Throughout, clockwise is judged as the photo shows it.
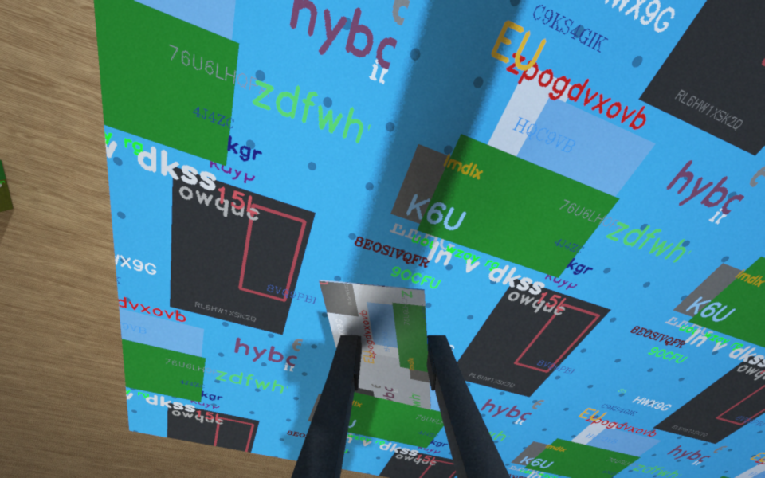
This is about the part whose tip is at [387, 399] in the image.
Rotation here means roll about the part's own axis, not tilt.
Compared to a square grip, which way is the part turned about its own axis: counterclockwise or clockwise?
clockwise
